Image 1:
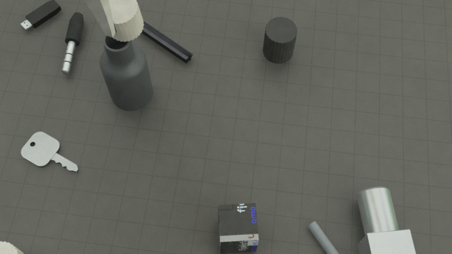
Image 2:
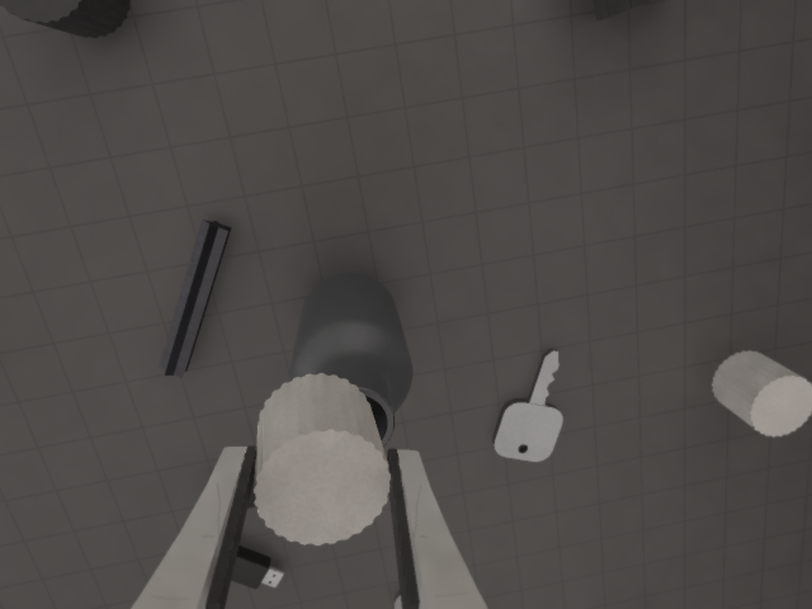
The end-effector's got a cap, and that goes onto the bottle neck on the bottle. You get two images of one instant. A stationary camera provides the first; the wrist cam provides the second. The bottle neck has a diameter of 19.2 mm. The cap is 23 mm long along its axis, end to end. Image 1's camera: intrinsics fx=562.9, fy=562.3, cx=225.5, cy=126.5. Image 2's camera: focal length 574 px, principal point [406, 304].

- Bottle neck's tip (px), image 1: [116, 39]
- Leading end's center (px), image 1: [125, 25]
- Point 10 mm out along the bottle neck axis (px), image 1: [114, 31]
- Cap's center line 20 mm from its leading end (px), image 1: [119, 9]
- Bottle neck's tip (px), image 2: [354, 424]
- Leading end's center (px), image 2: [316, 424]
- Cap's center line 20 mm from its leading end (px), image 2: [323, 480]
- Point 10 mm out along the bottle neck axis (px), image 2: [355, 448]
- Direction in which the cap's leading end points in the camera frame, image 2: [-0.21, -0.32, 0.92]
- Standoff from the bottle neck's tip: 7.1 mm
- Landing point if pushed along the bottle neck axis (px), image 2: [317, 408]
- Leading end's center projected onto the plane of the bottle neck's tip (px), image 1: [127, 31]
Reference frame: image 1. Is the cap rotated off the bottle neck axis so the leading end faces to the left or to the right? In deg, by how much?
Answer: Right, 4°
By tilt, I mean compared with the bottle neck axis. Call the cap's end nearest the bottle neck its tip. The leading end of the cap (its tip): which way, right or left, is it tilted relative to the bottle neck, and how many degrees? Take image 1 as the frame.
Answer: Right, 4°
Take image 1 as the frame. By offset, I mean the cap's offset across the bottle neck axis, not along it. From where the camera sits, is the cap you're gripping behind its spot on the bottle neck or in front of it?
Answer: Behind
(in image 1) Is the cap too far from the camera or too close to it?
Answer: Too far from the camera, by 4.3 mm.
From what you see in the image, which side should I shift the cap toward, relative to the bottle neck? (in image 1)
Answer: The left
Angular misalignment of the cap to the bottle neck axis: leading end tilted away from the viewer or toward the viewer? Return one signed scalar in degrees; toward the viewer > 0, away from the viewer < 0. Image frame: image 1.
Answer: -4
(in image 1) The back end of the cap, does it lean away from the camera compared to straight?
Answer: No
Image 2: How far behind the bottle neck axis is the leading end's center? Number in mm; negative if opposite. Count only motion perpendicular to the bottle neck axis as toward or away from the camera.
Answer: -4.1
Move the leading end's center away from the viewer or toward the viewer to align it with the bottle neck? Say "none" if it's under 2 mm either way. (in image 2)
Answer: Away
